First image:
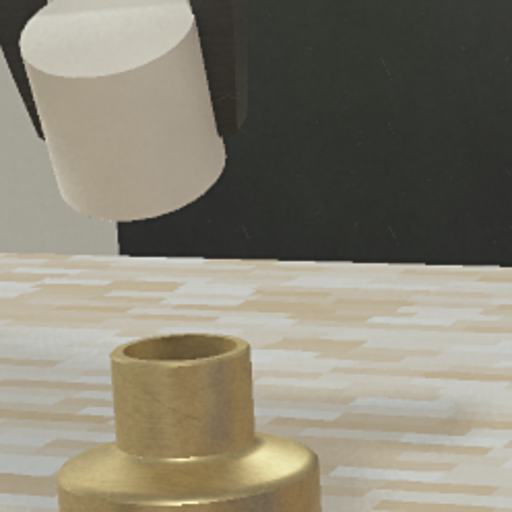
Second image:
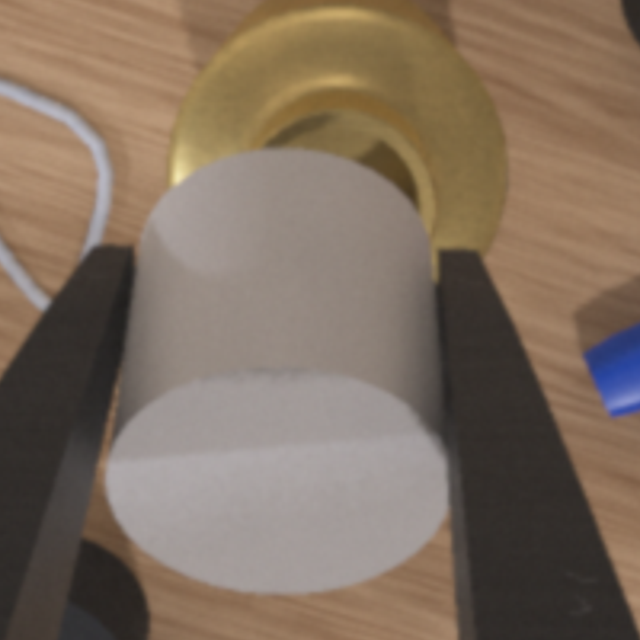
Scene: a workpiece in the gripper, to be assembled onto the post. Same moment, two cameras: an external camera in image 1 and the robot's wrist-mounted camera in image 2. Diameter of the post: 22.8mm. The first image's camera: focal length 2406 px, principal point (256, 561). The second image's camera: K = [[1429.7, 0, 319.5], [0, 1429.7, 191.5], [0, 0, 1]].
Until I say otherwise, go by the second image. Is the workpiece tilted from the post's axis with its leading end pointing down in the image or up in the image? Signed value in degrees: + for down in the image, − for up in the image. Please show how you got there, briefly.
Leading end at (285, 263)
20 mm back along its center line: (281, 425)
If it were straight, that would be at (276, 326)
The difference has a component of 108.6 px down in the image
At about 11.92 px/mm, that's 108.6 / 11.92 = 9.1 mm
Its back end leans asin(9.1 / 20) = 27° that way, so its leading end points up in the image
Answer: -27
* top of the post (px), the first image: (179, 348)
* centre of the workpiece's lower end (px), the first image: (142, 170)
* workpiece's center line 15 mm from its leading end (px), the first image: (122, 91)
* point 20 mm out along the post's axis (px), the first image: (172, 225)
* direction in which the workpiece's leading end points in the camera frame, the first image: [0.17, 0.71, 0.68]
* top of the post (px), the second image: (337, 209)
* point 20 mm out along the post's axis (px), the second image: (337, 252)
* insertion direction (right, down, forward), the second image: [0.01, -0.20, 0.98]
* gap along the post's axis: 28.6 mm
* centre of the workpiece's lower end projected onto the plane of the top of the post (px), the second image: (294, 200)
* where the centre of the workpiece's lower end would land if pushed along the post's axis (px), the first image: (154, 346)

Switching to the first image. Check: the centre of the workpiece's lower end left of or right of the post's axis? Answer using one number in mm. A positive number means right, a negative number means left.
-4.1

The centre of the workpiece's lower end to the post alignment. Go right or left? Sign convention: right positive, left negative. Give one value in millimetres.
4.1
